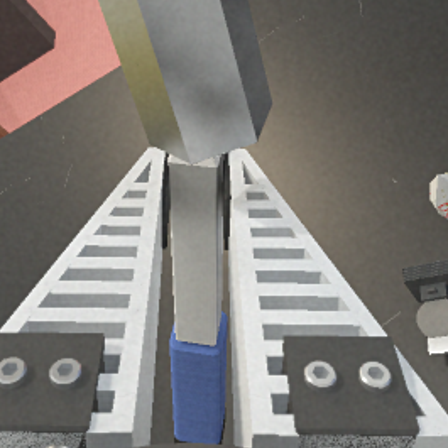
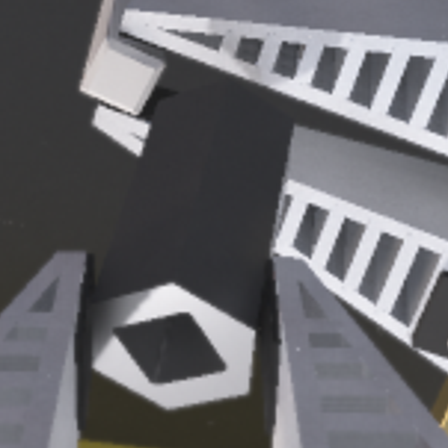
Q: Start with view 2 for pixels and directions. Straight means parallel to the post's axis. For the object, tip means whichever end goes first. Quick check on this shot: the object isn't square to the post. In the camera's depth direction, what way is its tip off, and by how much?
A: Toward the camera, 13.1°
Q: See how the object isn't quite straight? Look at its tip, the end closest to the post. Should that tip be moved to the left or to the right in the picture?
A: Left
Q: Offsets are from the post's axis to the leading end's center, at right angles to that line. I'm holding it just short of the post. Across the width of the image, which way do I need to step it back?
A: To the left.
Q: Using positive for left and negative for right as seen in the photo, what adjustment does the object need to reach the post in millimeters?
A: +20 mm
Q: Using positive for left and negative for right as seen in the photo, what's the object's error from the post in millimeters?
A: -20 mm
